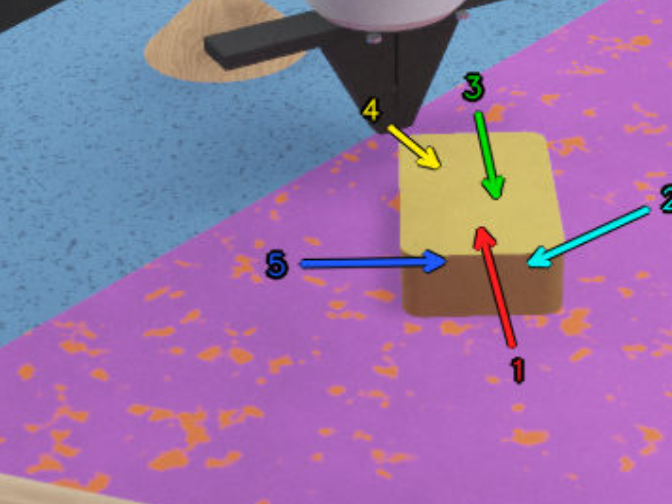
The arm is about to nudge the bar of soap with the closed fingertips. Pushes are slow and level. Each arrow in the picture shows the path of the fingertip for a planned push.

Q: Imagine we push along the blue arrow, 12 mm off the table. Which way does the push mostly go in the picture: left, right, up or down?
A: right

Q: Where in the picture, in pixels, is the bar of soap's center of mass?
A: [477, 219]

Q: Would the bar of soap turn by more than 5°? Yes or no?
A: Yes
